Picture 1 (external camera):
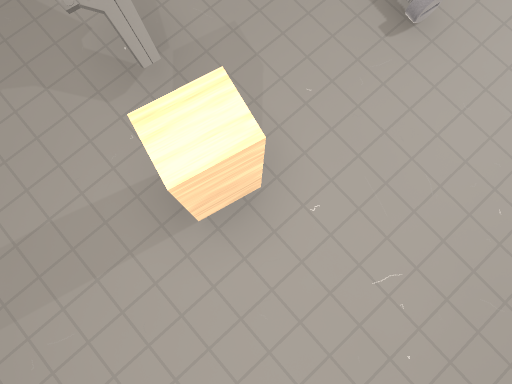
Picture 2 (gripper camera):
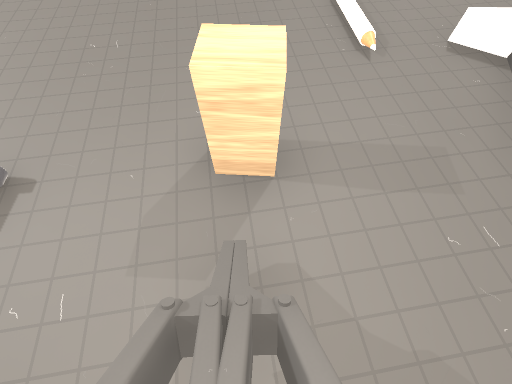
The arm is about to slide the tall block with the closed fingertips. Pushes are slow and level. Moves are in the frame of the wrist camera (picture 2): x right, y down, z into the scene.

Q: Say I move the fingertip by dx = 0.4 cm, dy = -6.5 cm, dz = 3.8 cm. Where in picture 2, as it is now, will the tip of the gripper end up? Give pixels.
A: (245, 146)

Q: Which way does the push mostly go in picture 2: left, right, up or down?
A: up

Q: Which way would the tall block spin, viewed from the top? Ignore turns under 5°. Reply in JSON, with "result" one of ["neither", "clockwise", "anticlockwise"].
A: {"result": "neither"}

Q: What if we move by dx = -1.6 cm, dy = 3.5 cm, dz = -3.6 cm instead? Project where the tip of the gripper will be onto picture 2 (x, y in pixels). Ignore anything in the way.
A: (186, 369)

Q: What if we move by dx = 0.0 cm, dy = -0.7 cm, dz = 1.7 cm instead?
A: (237, 237)

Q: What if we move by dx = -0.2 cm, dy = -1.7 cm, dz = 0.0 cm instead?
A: (232, 224)

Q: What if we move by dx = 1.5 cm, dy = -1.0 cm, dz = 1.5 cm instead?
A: (262, 232)
